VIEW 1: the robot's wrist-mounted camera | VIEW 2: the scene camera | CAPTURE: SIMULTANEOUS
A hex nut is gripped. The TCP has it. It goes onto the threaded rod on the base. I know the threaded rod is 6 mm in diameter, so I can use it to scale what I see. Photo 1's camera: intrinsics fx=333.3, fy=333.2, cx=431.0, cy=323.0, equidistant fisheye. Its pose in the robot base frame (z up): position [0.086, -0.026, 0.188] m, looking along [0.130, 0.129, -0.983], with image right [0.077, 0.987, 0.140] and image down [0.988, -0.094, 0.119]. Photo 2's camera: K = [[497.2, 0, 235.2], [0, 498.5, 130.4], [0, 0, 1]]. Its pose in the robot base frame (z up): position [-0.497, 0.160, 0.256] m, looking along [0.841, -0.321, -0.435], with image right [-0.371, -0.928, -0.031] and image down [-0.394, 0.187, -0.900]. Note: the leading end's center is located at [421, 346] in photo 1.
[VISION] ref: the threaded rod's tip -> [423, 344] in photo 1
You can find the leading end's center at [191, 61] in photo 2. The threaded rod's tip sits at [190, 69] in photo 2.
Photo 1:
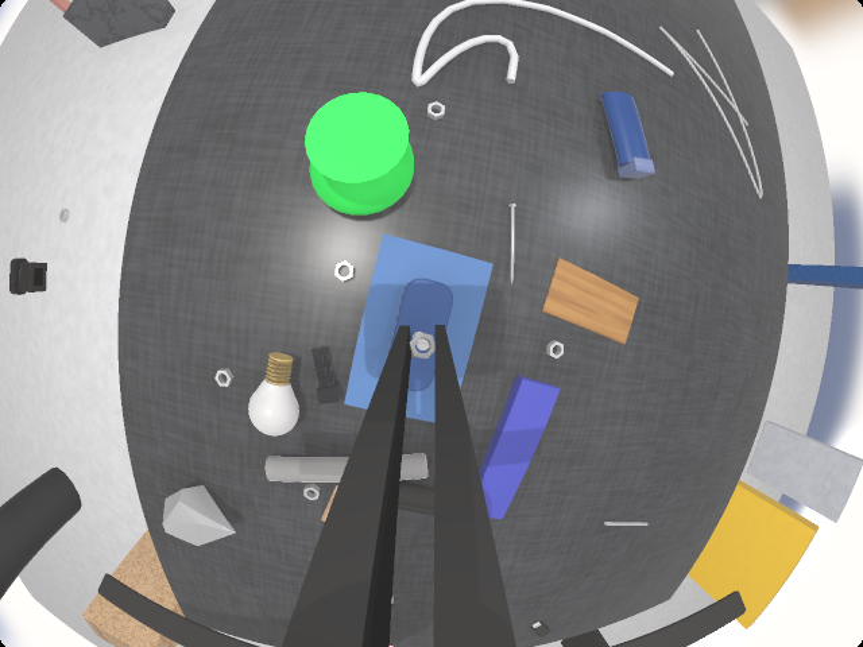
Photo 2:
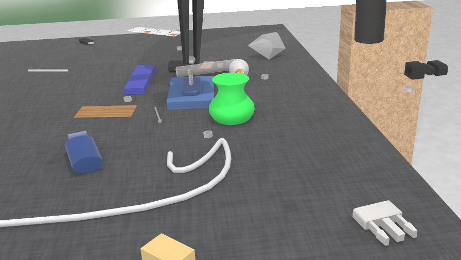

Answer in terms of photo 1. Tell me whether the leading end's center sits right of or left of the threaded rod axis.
Left

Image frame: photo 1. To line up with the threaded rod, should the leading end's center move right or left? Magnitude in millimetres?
2.0 mm right

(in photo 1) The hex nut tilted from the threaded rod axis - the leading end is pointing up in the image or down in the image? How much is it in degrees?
Hard to tell from this view: probably between 4 deg up and 25 deg down. A closer look or another angle would help.

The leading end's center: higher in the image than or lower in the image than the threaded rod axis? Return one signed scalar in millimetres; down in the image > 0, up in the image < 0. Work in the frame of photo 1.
-1.2

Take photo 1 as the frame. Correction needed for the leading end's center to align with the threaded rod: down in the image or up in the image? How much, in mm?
1.2 mm down

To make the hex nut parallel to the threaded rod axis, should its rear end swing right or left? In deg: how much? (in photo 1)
Hard to tell from this view: probably between 16 deg left and 12 deg right. A closer look or another angle would help.
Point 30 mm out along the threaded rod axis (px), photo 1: [433, 359]
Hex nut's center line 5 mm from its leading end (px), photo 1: [423, 345]
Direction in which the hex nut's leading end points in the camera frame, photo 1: [-0.15, 0.14, 0.98]
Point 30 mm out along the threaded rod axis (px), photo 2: [188, 47]
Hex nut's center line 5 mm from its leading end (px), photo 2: [191, 58]
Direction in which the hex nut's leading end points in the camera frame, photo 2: [-0.03, 0.76, 0.64]
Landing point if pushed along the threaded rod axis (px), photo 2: [191, 69]
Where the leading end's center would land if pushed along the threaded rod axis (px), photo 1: [418, 341]
